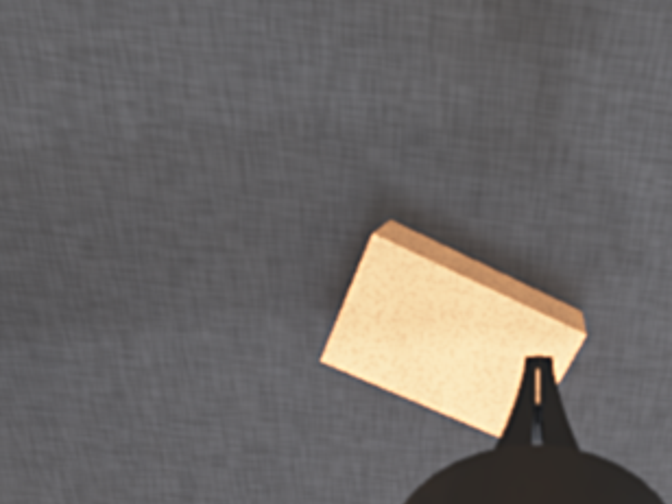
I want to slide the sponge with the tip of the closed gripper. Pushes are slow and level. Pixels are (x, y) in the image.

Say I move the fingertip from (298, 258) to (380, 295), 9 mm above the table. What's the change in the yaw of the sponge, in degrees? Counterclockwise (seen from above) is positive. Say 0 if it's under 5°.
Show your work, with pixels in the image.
In the image, it goes mostly right.
The center of mass is at (457, 335). Projected to the push's height, it's at (459, 330).
The push's line passes through the center of mass.
Pushing right, through the center of mass, slides it with almost no turn.
Answer: 0
